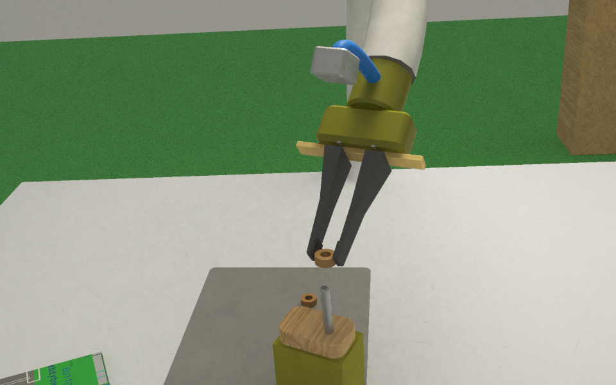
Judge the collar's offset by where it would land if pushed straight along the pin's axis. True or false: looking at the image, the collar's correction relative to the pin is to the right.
False
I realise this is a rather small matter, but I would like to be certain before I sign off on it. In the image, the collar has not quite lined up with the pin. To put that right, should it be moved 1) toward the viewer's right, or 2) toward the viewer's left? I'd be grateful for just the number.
2
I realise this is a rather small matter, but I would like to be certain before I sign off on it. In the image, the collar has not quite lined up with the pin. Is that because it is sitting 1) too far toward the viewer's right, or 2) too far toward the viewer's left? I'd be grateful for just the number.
1
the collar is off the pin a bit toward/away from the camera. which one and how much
away, 10.3 mm
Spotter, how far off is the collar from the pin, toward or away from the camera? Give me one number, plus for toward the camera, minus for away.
-10.3 mm
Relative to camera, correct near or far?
Near
